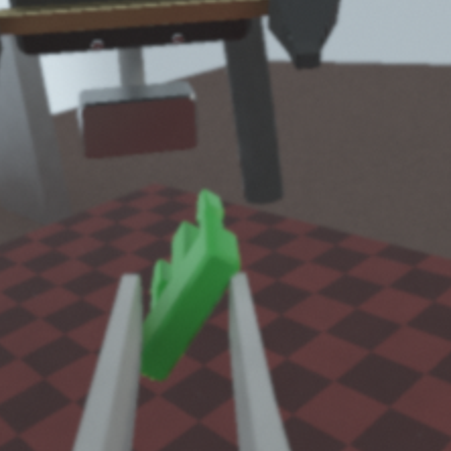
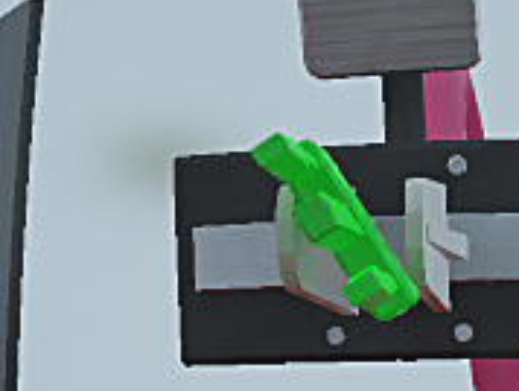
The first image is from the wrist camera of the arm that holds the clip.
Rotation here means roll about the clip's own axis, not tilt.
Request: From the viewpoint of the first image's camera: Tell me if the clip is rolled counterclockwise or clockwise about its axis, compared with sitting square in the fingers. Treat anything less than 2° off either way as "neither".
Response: clockwise
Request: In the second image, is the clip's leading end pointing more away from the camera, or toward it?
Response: toward
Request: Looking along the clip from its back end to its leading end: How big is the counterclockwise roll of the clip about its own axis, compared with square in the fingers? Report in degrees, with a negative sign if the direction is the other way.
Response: -31.1
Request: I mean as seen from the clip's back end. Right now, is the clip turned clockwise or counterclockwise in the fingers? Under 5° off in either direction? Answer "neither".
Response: clockwise
